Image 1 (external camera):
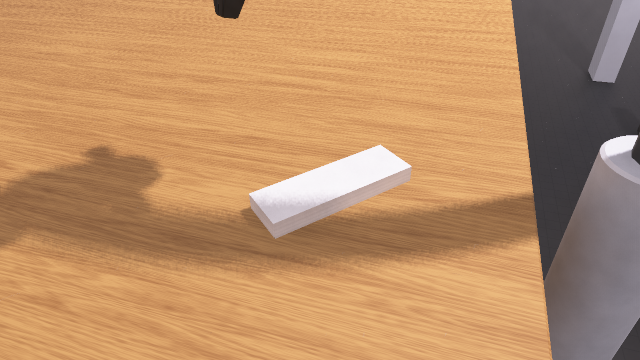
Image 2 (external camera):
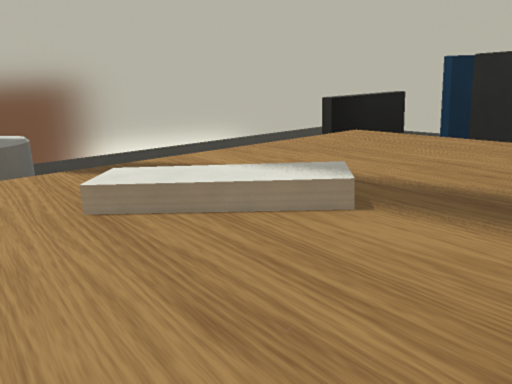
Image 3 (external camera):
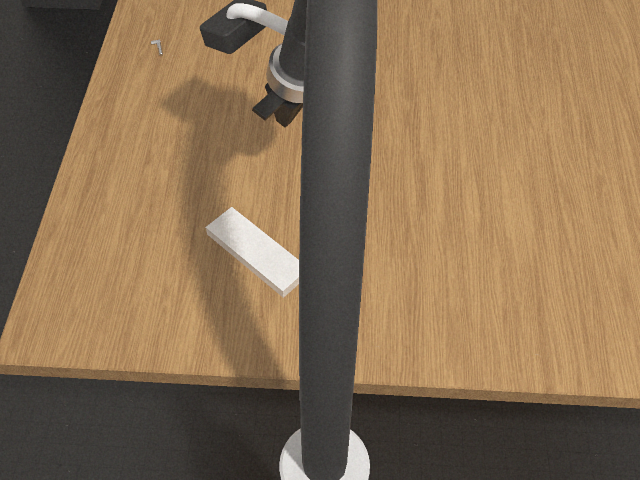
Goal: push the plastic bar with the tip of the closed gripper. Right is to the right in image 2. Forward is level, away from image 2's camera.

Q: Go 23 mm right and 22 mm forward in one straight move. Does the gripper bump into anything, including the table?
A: No
